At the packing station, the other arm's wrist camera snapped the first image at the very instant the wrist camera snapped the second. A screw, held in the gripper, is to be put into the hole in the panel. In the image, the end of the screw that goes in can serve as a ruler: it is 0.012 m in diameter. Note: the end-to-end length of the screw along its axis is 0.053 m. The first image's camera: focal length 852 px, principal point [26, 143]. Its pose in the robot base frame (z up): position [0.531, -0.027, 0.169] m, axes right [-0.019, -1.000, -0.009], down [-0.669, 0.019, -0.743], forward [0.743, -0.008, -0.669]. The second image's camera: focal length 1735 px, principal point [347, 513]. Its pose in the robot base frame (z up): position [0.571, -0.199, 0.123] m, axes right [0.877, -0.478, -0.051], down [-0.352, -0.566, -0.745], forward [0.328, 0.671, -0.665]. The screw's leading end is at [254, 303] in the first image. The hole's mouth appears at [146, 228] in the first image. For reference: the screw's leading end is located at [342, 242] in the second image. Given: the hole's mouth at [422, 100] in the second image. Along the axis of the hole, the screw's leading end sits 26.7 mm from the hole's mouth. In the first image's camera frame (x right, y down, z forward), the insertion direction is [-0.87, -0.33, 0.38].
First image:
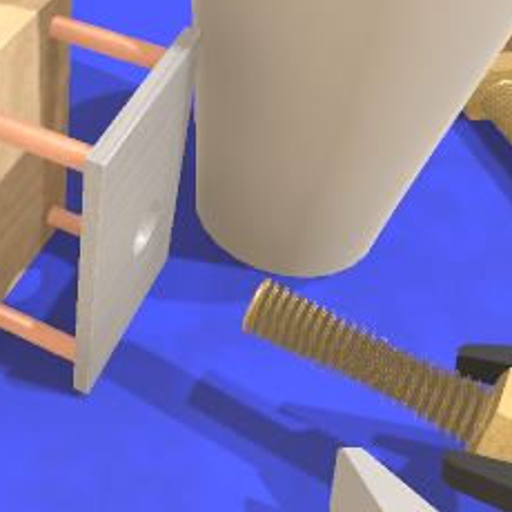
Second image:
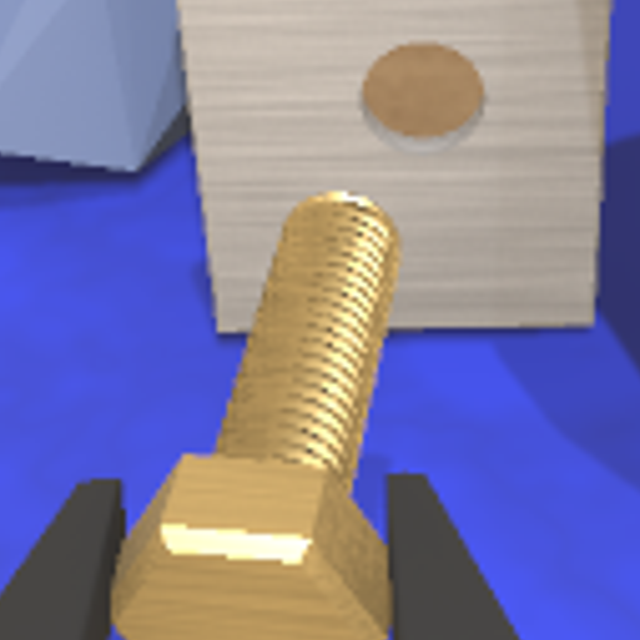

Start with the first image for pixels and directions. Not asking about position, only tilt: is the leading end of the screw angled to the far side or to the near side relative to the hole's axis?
far side
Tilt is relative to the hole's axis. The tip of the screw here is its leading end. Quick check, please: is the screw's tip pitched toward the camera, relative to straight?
No
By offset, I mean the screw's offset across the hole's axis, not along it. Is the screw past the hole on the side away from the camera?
No
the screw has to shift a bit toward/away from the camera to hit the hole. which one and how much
away, 4.5 mm
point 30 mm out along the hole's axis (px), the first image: [282, 282]
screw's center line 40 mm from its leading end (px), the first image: [463, 408]
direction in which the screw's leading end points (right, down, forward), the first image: [-0.81, -0.39, 0.44]
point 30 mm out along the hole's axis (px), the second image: [420, 256]
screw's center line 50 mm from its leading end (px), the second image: [245, 612]
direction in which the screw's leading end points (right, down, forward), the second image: [0.14, -0.66, 0.73]
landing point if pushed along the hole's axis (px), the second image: [352, 105]
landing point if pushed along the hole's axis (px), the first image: [131, 252]
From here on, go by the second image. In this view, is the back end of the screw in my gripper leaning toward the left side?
Yes
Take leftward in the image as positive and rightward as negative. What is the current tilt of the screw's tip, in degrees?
-5.8°
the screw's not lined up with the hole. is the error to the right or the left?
to the left
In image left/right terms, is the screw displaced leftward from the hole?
Yes
